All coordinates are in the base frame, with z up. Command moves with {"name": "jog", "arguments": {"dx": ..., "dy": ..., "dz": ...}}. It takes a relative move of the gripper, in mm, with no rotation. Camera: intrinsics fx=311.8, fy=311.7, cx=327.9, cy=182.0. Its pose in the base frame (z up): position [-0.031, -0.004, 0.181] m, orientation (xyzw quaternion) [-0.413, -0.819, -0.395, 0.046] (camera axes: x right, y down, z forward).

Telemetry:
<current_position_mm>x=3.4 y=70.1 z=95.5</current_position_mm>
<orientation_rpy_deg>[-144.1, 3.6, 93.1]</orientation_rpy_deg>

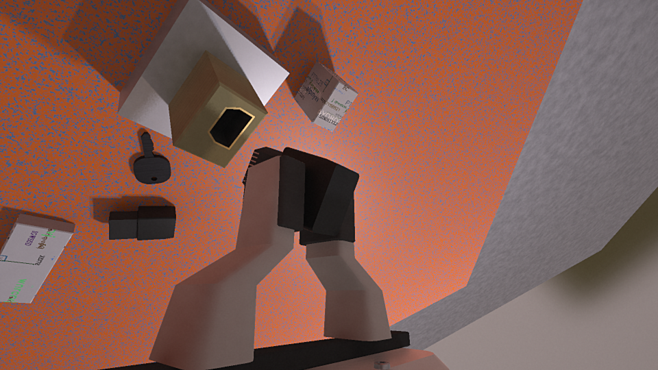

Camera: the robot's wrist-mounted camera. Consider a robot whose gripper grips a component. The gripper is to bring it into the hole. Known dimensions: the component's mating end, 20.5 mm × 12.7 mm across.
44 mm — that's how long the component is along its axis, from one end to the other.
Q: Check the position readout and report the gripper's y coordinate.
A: 70.1 mm

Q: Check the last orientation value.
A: [-144.1, 3.6, 93.1]
